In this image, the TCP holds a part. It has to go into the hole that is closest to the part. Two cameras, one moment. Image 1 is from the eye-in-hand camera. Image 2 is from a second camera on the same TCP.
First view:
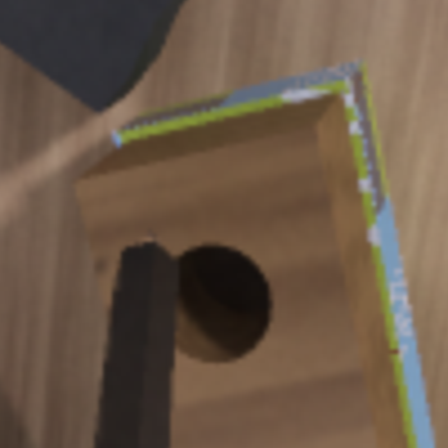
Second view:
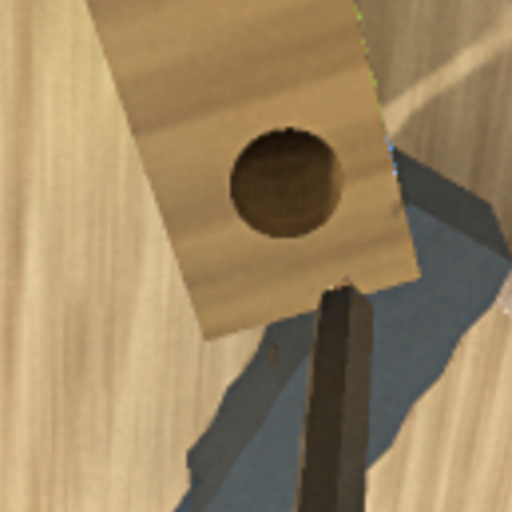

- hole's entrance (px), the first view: (213, 304)
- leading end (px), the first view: (150, 234)
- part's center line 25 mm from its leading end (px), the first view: (142, 318)
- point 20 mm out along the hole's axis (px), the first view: (185, 345)
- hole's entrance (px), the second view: (286, 184)
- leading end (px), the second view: (346, 279)
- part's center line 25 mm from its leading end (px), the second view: (340, 355)
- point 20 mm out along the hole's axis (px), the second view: (304, 263)
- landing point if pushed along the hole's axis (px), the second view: (339, 251)
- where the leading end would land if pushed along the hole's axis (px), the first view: (161, 223)

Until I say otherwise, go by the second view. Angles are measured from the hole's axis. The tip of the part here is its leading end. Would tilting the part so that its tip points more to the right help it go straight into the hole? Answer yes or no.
no

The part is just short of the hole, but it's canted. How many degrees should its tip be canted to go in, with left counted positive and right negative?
+7°

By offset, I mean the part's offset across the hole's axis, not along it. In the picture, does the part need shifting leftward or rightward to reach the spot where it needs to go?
It needs shifting leftward.

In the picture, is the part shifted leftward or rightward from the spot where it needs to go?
It's shifted rightward.

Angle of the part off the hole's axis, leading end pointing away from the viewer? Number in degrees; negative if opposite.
+10

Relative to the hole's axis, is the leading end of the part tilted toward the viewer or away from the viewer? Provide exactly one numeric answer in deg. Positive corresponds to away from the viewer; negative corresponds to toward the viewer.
+10

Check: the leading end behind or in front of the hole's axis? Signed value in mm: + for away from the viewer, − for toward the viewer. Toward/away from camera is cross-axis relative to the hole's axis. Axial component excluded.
+10.5

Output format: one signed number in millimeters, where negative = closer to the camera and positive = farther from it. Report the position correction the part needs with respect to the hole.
-10.5

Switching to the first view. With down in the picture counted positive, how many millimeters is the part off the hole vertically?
-9.4 mm

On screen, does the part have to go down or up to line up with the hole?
Down

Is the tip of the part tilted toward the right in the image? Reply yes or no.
no

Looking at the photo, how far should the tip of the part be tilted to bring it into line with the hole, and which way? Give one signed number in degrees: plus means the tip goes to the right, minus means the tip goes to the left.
9°
